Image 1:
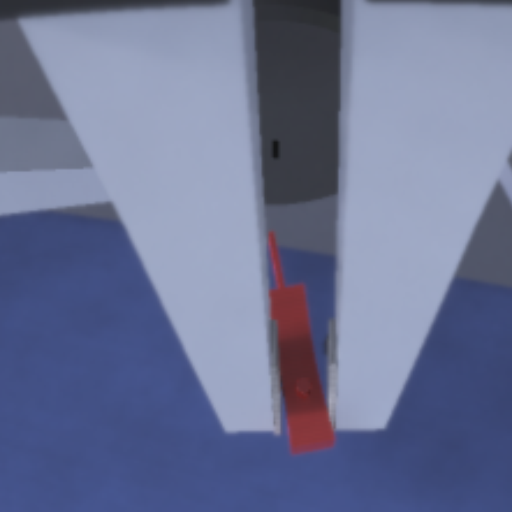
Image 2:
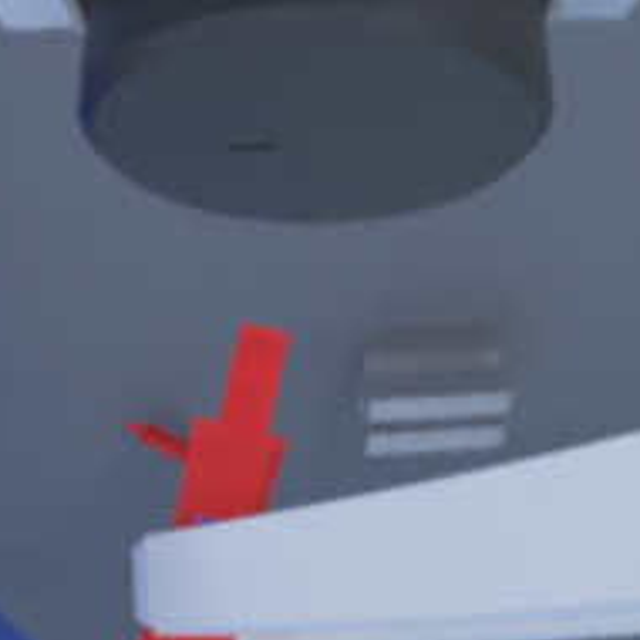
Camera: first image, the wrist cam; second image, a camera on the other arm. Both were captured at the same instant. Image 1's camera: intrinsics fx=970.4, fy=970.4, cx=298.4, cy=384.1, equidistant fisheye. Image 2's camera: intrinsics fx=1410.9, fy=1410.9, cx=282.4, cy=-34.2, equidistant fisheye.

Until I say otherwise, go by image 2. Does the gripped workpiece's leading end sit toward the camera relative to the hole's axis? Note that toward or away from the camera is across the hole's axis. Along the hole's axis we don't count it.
yes
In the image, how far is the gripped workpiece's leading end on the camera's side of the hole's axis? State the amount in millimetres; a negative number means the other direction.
0.8
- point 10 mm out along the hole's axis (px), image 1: [275, 204]
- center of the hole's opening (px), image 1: [275, 149]
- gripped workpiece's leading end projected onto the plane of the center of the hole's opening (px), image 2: [267, 143]
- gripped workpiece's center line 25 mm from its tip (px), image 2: [192, 628]
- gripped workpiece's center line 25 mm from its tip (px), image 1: [307, 421]
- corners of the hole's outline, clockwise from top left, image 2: [224, 146], [272, 143], [274, 148], [227, 151]
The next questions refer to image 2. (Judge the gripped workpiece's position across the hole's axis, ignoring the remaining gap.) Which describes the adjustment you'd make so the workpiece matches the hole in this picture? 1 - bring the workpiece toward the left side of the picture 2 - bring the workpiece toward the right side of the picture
1
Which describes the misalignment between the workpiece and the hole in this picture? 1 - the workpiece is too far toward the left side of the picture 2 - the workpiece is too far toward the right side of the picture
2
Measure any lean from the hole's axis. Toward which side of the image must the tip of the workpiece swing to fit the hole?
Left
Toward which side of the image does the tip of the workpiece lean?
Right
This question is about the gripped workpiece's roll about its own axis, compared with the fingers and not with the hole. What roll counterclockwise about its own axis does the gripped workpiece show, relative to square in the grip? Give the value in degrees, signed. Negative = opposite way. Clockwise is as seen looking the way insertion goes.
-1
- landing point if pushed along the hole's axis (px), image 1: [271, 142]
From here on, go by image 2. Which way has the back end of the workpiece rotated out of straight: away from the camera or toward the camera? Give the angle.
Away from the camera, 13°
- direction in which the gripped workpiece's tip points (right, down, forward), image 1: [-0.19, -0.96, 0.20]
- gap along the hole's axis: 16.5 mm
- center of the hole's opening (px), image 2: [249, 147]
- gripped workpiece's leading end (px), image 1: [271, 236]
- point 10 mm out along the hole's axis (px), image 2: [248, 256]
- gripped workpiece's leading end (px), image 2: [266, 328]
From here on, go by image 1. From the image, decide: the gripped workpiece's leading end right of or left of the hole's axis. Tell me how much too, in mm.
left, 0.6 mm
